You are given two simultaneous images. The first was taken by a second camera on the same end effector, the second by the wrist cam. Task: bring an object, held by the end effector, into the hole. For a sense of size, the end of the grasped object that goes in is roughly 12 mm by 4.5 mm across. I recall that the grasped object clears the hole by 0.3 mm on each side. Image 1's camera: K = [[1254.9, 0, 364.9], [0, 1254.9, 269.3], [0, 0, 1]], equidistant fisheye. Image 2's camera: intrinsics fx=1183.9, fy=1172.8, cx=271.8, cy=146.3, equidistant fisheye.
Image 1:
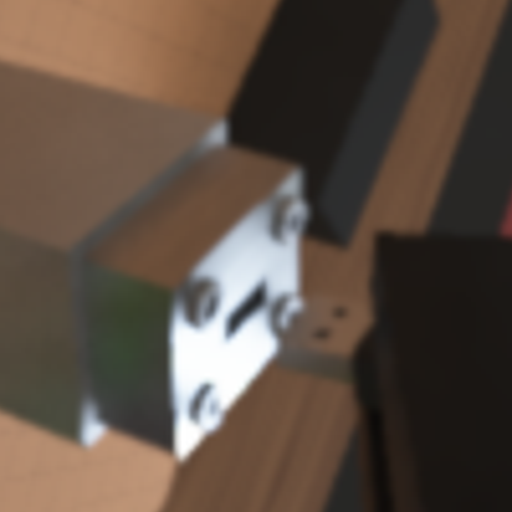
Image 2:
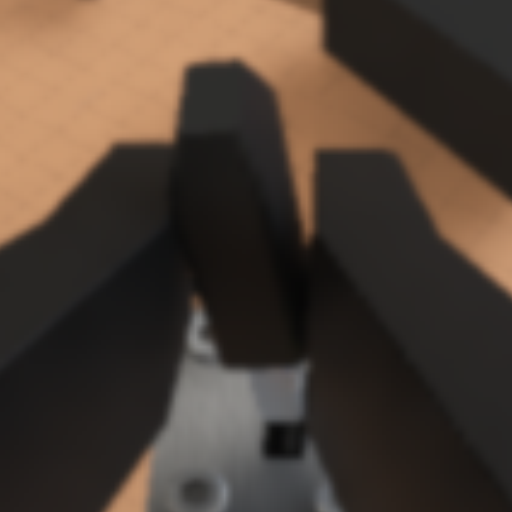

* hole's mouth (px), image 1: (244, 311)
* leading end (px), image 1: (294, 329)
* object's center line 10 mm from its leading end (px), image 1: (362, 344)
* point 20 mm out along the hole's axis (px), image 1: (379, 356)
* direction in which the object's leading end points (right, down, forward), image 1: [-0.91, -0.17, 0.38]
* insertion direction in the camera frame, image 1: [-0.91, -0.28, 0.31]
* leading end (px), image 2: (283, 377)
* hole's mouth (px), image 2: (284, 413)
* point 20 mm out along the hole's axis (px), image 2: (282, 308)
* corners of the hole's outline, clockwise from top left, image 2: (265, 370), (307, 371), (305, 459), (260, 458)
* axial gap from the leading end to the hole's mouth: 0.77 cm
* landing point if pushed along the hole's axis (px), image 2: (284, 415)
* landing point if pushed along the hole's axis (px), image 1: (243, 312)

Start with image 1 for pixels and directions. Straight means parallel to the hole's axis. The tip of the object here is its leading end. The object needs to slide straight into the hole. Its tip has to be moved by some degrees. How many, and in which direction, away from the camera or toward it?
5 degrees, toward the camera.

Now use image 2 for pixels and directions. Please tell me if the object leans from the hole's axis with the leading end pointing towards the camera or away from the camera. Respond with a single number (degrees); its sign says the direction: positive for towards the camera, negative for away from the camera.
0
